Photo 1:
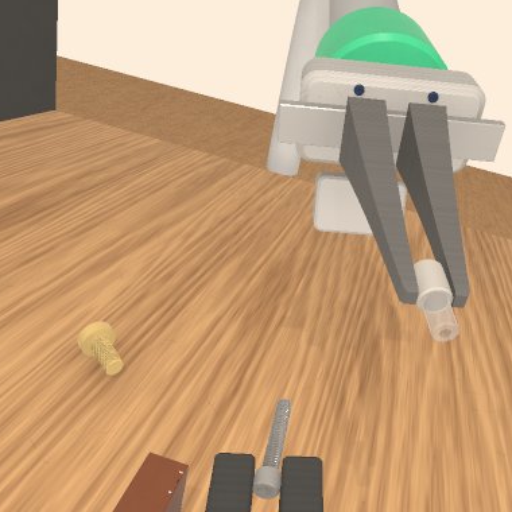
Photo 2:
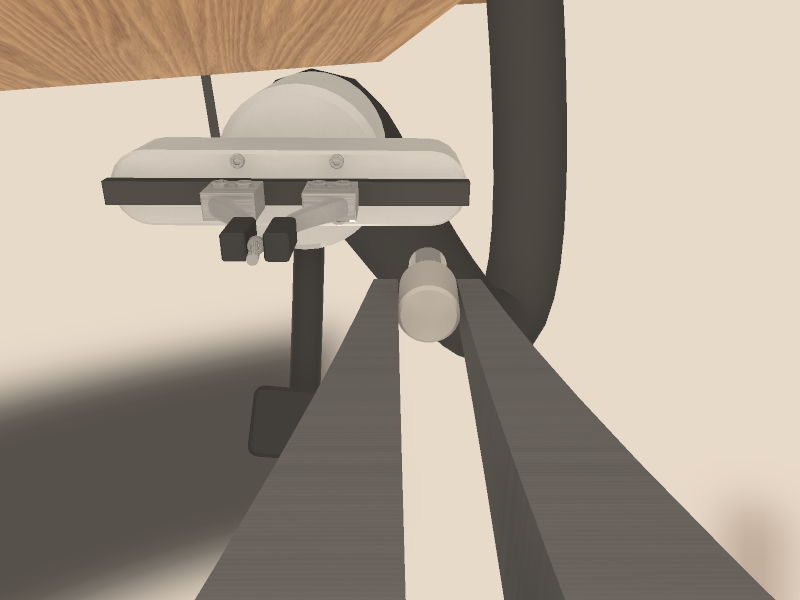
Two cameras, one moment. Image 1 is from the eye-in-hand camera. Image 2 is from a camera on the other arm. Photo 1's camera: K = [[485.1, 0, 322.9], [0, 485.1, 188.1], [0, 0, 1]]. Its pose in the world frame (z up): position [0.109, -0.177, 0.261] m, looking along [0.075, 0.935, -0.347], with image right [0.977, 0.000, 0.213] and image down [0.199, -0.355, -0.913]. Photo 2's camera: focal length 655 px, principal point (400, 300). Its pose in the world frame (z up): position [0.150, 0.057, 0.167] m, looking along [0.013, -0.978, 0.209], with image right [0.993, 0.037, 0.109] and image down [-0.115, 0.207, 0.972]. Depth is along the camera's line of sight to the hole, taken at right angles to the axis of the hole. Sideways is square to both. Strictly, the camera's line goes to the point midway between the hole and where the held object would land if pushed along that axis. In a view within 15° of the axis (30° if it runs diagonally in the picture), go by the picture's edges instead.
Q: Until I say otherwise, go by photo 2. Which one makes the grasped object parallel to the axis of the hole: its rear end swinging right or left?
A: right

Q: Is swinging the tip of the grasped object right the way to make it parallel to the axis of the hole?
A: no

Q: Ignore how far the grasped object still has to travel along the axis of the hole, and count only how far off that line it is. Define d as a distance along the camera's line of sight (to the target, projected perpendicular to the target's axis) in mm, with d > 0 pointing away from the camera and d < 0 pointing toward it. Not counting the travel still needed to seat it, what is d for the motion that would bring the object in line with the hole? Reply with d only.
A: -24.7

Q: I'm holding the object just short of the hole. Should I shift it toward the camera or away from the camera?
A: I should shift it toward the camera.

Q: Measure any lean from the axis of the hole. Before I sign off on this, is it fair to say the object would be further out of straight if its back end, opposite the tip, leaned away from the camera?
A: Yes

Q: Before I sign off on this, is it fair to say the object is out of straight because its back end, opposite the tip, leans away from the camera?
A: Yes
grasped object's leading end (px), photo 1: (284, 403)
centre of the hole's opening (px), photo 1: (445, 333)
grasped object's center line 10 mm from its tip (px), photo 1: (274, 450)
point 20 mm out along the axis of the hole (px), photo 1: (467, 402)
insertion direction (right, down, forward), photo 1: [-0.05, -0.54, 0.84]
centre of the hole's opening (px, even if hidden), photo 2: (427, 264)
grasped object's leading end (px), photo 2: (252, 260)
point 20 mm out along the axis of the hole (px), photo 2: (427, 233)
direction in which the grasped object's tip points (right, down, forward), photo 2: [0.14, 0.31, -0.94]
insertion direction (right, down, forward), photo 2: [-0.03, 0.40, -0.91]
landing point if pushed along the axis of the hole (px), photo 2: (219, 307)
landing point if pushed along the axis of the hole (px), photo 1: (287, 299)
